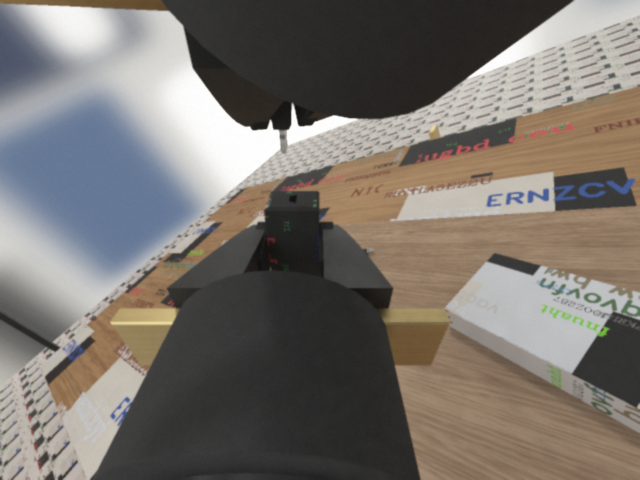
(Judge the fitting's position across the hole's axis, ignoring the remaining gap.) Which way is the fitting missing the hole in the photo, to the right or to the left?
It's missing it to the left.
